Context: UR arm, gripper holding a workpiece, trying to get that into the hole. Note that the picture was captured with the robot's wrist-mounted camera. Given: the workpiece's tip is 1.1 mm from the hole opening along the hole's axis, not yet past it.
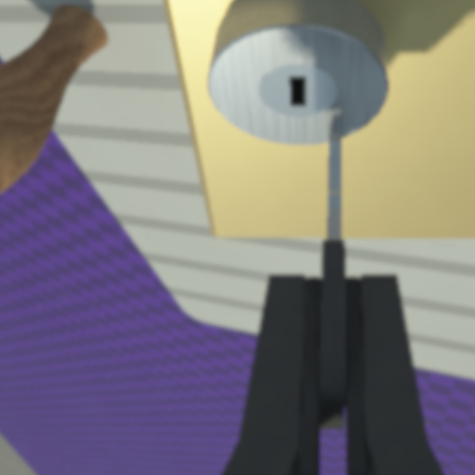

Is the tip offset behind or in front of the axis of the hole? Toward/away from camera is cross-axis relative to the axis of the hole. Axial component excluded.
behind
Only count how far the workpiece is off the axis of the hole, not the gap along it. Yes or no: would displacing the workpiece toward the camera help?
Yes
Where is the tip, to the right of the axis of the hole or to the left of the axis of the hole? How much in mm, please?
right, 6 mm
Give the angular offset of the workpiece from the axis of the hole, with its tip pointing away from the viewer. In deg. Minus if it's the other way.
-2
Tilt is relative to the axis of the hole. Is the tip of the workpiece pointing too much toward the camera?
Yes
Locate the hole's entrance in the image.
(298, 91)
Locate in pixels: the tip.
(335, 136)
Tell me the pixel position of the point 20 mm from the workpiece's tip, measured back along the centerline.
(334, 253)
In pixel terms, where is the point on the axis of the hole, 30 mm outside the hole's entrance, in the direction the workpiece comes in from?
(287, 277)
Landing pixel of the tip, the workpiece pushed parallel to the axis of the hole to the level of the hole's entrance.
(335, 131)
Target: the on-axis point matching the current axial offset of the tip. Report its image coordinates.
(297, 96)
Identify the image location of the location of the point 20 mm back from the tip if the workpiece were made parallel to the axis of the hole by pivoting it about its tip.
(334, 250)
